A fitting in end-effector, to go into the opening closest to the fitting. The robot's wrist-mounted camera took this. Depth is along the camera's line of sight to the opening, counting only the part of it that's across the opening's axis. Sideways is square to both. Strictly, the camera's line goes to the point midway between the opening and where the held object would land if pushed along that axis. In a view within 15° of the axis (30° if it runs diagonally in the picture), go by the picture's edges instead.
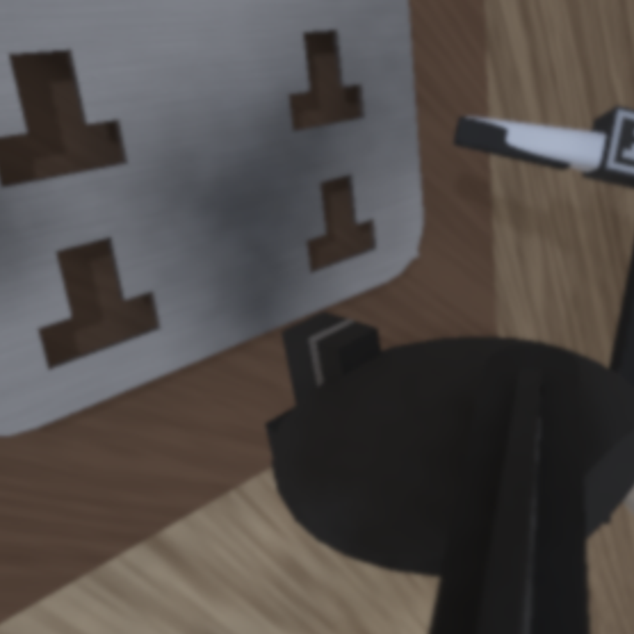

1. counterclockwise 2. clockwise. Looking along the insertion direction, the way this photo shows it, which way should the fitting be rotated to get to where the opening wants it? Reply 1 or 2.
2
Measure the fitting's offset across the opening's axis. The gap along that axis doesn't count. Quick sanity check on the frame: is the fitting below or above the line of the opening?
Above
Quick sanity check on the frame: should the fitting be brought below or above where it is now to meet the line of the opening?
Below
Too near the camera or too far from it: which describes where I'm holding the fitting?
Too far from it.
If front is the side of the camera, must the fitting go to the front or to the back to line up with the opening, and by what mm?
To the front, 2.7 mm.
